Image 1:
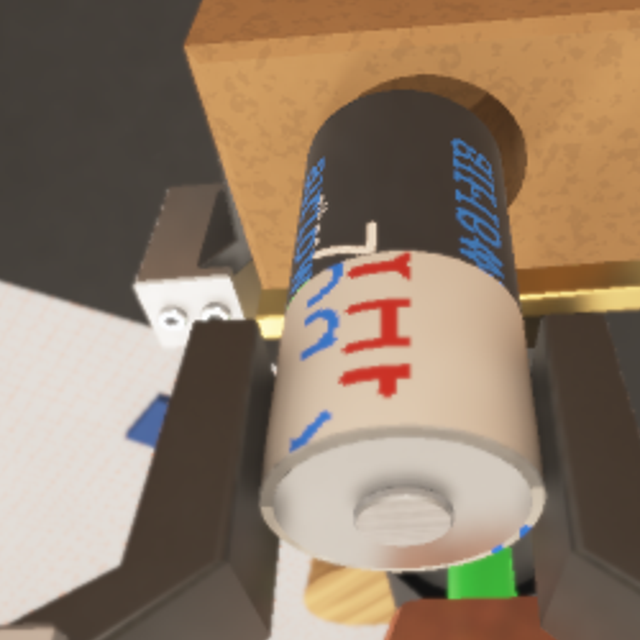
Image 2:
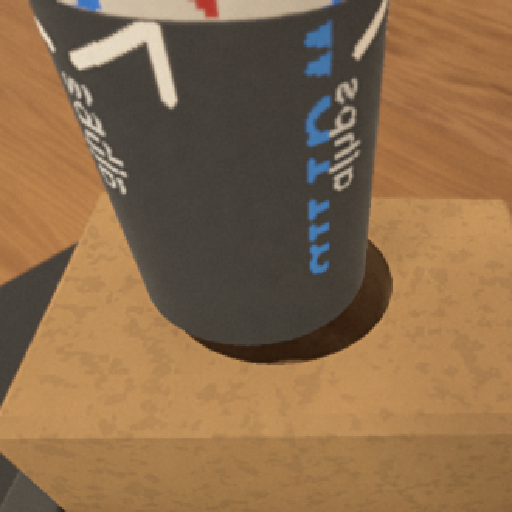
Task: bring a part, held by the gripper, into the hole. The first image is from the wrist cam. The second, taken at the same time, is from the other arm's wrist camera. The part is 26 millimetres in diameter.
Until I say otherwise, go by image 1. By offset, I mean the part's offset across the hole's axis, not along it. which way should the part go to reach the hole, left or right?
right
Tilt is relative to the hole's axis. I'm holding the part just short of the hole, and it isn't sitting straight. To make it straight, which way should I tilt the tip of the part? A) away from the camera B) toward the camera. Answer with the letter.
A
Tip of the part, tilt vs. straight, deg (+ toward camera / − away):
2°
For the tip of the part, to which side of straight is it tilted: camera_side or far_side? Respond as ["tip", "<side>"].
["tip", "camera_side"]
